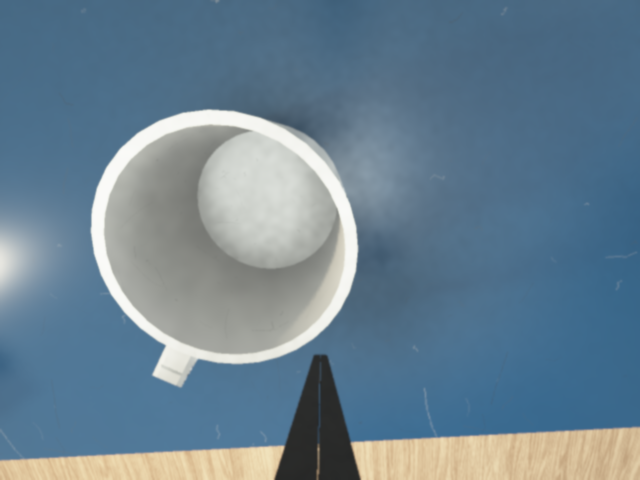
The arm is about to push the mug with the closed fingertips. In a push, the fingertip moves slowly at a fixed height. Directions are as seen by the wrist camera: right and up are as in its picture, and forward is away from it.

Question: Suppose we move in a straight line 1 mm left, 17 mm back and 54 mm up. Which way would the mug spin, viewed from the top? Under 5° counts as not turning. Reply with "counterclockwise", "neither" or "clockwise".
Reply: counterclockwise

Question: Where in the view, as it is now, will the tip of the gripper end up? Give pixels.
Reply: (318, 246)

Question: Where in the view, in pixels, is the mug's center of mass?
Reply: (250, 228)
